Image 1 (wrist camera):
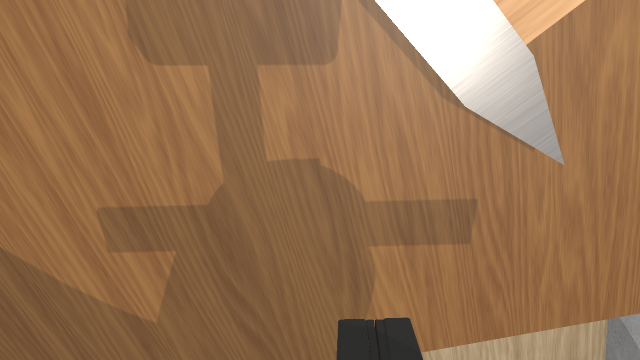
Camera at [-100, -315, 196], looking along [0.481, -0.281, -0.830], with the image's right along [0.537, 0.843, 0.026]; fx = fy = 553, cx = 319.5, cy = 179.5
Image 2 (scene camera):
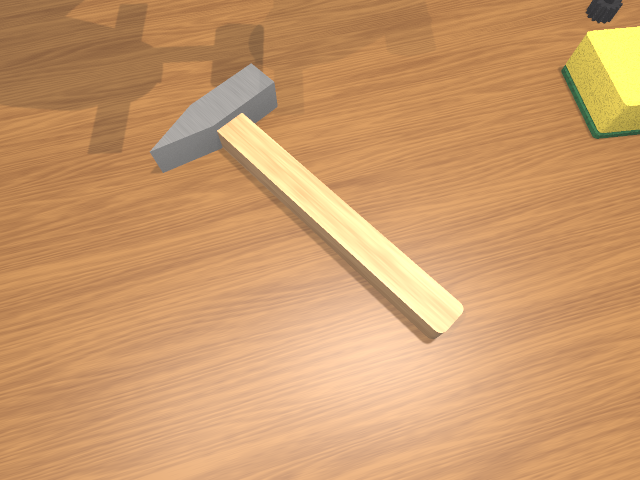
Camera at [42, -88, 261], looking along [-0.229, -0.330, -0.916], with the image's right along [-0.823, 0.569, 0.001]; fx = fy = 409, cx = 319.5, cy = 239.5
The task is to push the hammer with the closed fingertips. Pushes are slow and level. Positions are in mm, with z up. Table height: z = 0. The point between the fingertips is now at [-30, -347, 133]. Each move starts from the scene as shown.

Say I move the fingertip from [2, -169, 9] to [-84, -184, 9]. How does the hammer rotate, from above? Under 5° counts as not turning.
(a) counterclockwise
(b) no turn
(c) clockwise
a

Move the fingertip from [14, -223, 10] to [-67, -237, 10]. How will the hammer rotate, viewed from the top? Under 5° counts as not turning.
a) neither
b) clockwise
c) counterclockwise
c

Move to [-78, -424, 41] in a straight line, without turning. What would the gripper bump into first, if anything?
Nothing

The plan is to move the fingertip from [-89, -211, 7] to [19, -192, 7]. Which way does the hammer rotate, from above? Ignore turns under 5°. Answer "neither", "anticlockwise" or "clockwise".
clockwise

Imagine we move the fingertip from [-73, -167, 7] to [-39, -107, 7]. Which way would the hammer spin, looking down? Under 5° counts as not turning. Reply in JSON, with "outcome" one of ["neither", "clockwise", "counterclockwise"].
{"outcome": "clockwise"}

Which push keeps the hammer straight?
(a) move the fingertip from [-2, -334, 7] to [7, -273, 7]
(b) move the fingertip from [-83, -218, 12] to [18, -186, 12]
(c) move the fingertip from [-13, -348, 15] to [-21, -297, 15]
(c)
